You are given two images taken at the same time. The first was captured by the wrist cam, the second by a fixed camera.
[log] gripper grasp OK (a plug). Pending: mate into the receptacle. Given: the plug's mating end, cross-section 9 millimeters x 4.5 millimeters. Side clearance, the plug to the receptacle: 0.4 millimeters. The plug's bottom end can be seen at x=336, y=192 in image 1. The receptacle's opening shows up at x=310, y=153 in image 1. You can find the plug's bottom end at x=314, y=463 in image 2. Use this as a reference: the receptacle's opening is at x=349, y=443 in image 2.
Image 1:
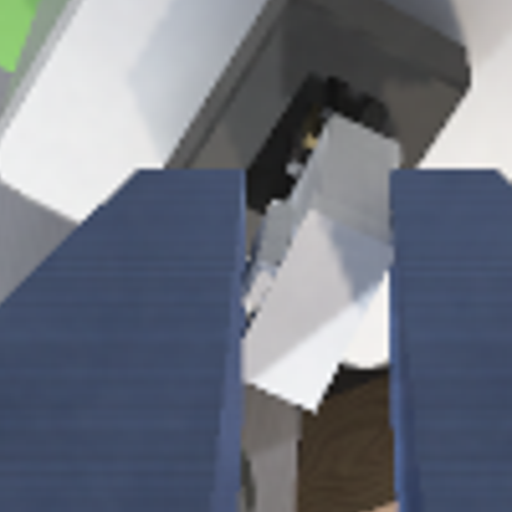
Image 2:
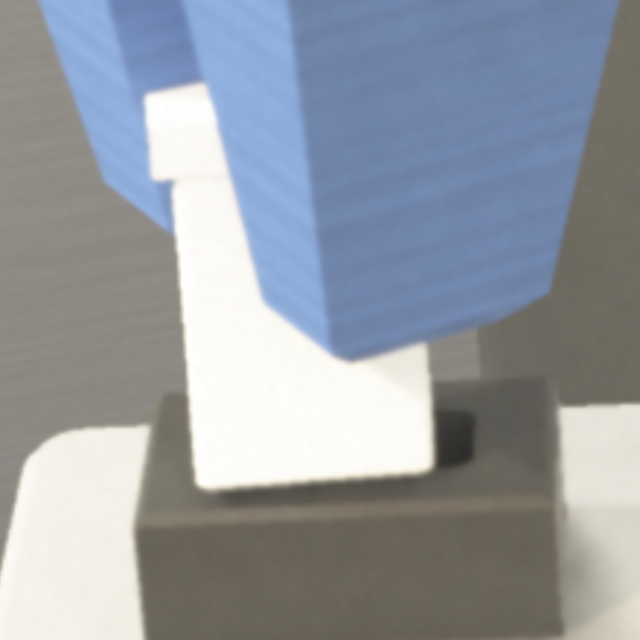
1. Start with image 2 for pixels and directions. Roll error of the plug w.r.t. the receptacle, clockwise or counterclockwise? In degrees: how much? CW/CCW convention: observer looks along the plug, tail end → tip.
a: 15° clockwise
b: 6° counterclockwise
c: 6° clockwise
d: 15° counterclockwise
b
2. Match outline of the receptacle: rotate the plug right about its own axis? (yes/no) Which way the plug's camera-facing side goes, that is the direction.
no
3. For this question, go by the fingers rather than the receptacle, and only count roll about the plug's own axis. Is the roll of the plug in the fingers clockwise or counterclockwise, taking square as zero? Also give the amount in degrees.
clockwise, 24°
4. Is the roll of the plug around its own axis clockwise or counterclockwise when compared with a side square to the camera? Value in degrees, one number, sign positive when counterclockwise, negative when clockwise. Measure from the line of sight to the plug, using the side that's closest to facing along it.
1
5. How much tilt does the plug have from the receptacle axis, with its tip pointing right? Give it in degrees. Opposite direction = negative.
-1
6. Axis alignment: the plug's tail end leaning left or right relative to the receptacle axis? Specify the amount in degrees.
right, 1°
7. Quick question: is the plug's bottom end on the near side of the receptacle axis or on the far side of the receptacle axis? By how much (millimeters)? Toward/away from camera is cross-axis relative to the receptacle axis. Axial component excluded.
near side, 2 mm
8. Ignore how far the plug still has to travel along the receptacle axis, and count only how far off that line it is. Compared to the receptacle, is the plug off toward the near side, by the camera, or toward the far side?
Toward the near side, 2 mm.
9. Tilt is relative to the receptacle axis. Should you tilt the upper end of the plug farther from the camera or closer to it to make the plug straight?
closer
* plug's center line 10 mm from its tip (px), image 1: x=320, y=270
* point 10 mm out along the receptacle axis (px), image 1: x=304, y=237
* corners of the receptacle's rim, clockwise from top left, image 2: x=228, y=420, x=475, y=409, x=472, y=466, x=219, y=478
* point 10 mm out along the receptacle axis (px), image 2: x=330, y=206
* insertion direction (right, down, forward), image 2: [0.03, 0.89, 0.45]
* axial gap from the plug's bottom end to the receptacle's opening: 0 mm
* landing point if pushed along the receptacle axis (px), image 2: x=315, y=471
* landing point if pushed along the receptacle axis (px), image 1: x=336, y=189
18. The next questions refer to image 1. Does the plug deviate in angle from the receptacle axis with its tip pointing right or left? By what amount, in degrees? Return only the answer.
right, 4°
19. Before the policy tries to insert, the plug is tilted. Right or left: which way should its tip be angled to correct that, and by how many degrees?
Left, 4 degrees
